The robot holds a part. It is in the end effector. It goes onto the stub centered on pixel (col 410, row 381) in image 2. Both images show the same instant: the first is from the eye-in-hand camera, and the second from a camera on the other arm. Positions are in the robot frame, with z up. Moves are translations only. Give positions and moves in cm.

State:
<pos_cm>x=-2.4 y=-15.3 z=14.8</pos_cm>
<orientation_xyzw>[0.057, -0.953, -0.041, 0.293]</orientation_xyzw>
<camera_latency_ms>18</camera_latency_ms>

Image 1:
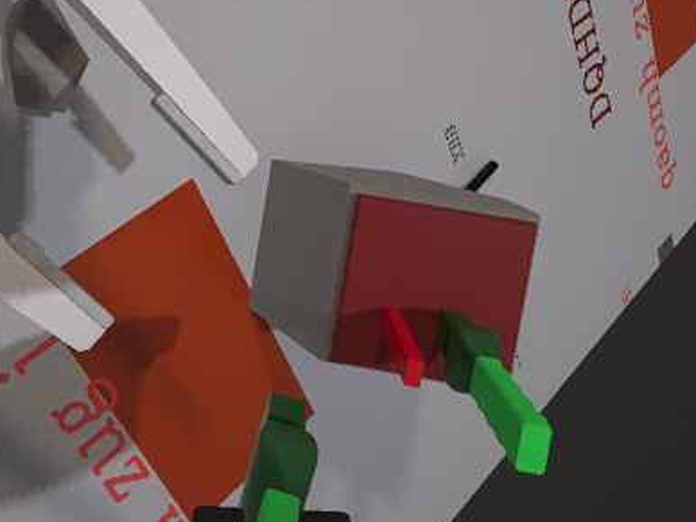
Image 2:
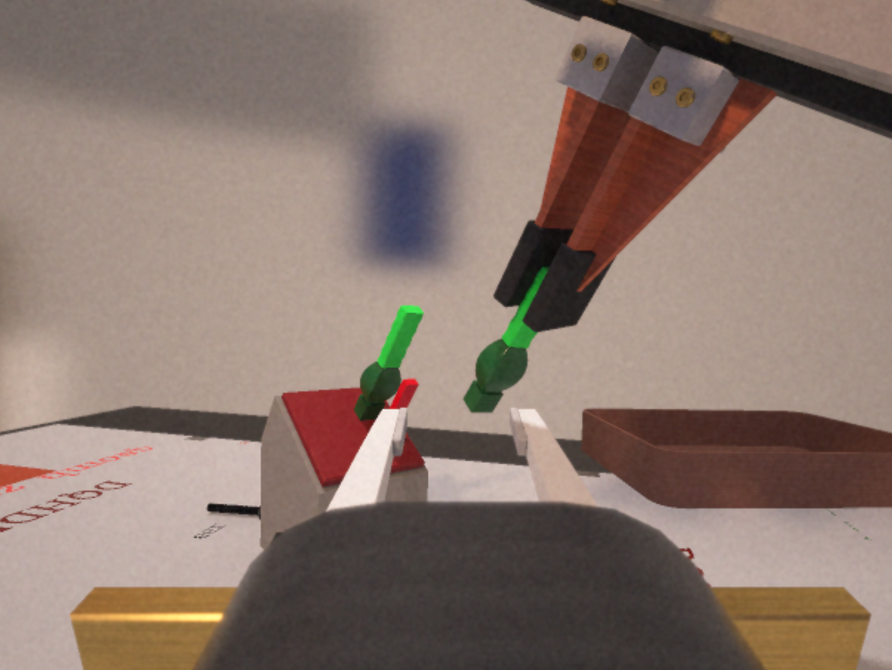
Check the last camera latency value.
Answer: 18 ms
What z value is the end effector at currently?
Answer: 14.8 cm
